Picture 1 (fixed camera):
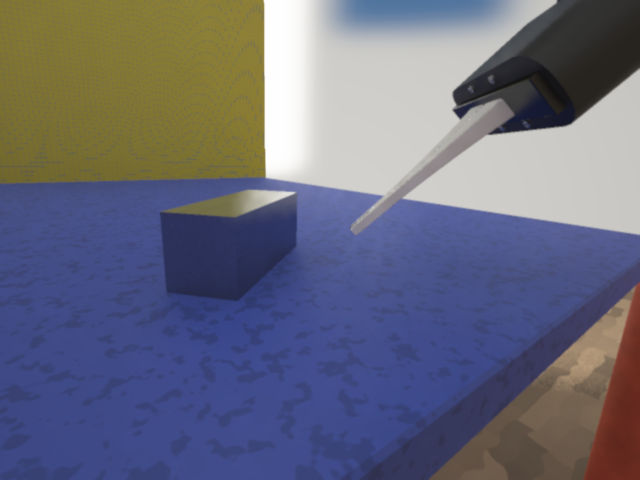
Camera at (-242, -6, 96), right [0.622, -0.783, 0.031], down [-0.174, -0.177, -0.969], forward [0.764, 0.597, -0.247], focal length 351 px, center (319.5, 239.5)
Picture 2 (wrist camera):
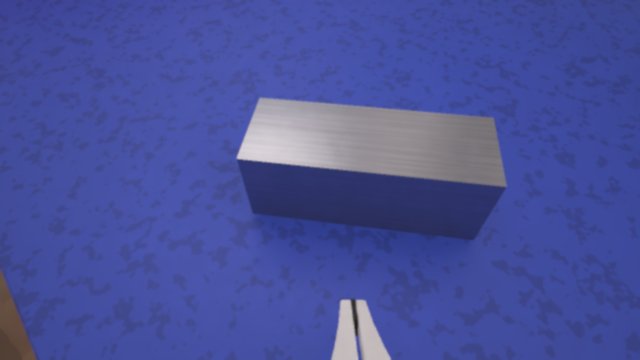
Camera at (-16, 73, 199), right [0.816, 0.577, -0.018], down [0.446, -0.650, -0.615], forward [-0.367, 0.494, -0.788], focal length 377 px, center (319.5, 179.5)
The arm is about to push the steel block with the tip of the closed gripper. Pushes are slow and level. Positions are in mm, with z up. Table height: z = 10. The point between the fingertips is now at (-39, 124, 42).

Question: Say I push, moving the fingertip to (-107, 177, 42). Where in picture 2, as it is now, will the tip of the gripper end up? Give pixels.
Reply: (300, 158)

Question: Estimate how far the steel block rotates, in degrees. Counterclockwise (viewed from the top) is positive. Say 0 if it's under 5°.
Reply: -18
